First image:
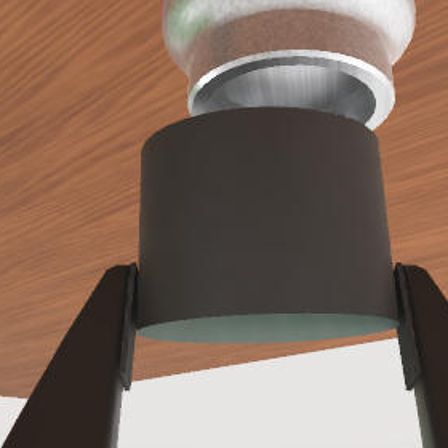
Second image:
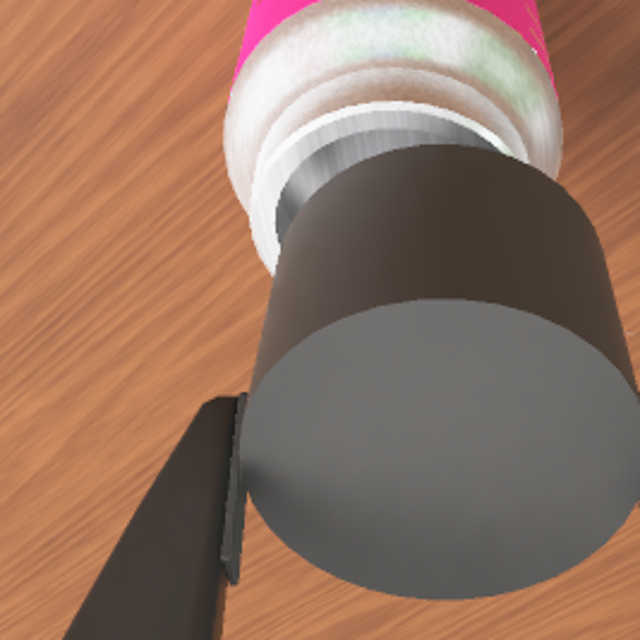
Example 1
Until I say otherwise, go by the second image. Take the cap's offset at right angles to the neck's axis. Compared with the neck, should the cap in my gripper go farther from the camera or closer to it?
It should go closer to the camera.
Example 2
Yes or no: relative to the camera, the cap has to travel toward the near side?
Yes
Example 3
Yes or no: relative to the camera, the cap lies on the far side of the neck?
Yes
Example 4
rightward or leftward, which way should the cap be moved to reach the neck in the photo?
leftward
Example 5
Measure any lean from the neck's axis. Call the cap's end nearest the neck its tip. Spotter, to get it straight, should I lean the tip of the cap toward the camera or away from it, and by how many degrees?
Toward the camera, 6°
